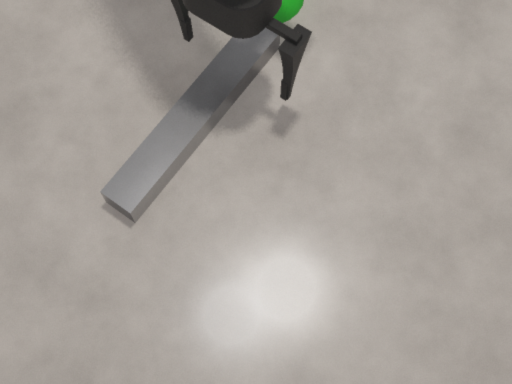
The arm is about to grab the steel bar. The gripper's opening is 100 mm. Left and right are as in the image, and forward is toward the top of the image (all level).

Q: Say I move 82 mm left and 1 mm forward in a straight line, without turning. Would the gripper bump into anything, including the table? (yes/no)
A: yes
